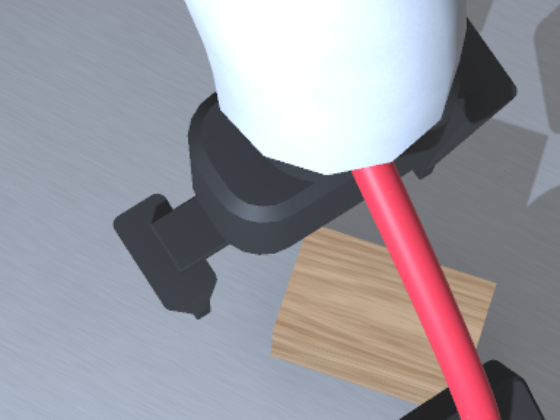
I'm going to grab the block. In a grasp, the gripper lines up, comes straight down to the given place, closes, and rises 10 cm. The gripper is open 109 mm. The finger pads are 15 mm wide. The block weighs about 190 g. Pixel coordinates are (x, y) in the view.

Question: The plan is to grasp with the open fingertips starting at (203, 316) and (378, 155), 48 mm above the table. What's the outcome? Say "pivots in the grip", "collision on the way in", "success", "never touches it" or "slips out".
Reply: slips out
